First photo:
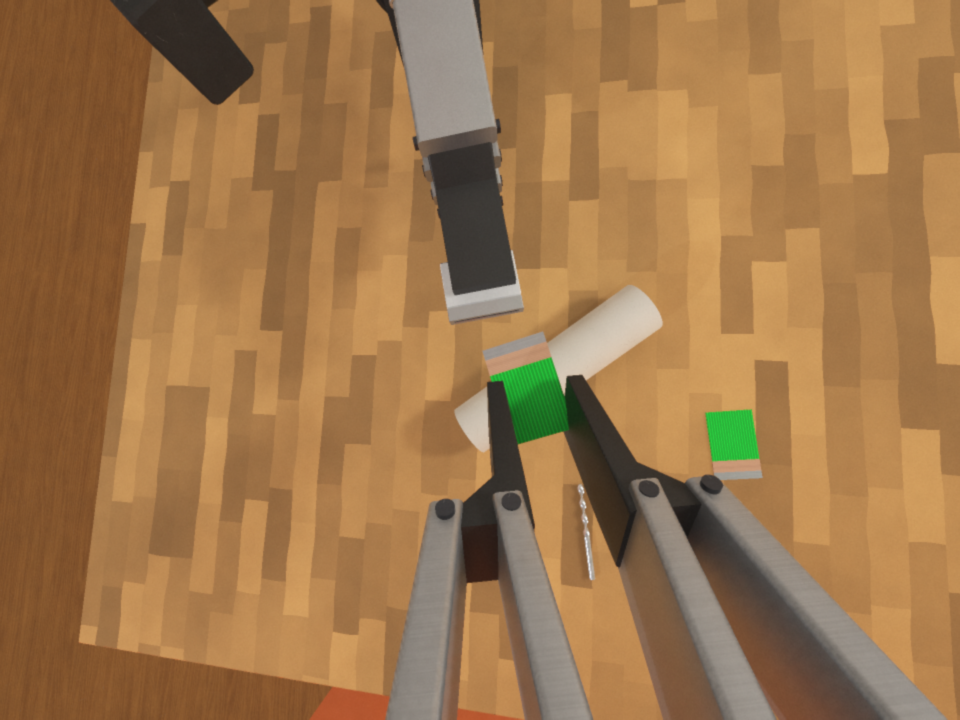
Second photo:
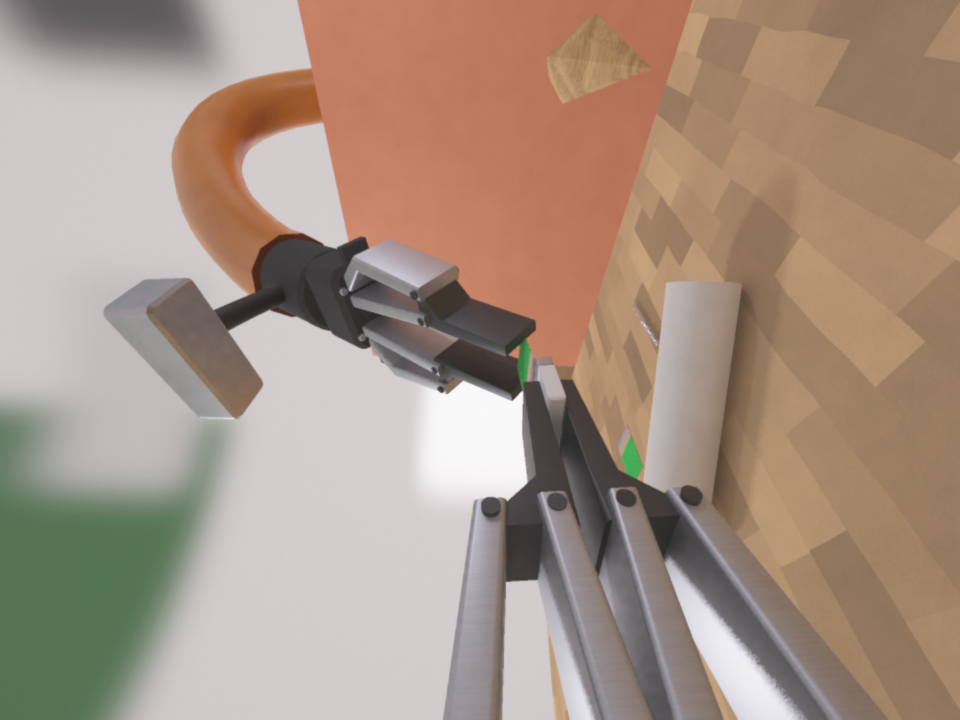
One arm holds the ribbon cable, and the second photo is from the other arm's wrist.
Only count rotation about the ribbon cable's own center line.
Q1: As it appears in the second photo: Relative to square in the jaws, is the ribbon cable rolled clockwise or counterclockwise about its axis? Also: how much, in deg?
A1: 12 deg clockwise

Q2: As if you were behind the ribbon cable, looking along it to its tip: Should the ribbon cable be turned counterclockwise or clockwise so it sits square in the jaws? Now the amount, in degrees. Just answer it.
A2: 12 deg clockwise

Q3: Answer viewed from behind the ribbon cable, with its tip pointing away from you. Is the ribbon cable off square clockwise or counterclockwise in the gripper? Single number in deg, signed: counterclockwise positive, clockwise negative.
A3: 12

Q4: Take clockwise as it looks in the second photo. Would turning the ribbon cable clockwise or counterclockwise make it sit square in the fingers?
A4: counterclockwise
